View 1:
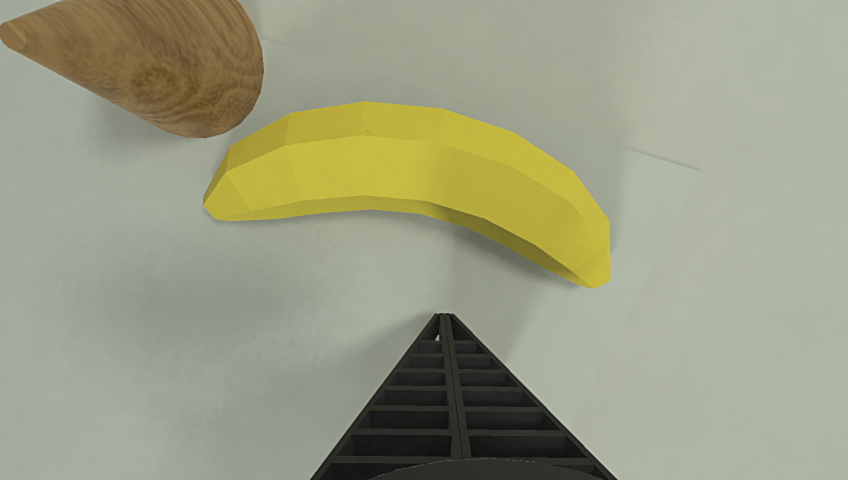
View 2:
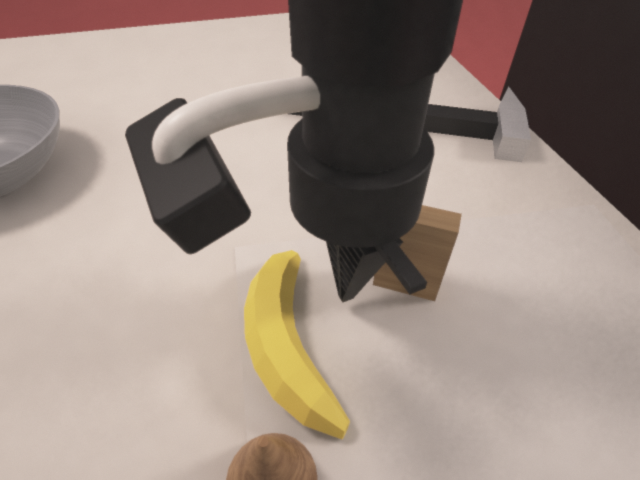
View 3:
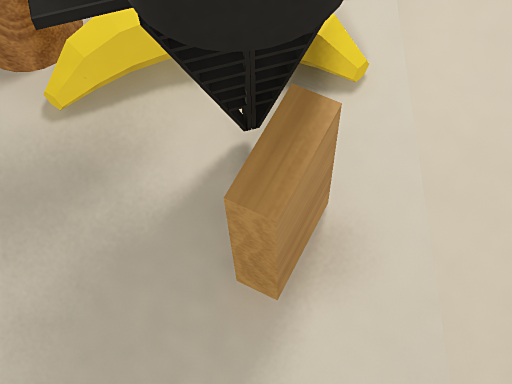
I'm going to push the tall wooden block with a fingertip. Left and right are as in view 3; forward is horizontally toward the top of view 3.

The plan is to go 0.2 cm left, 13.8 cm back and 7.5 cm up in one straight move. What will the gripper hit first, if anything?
The tall wooden block
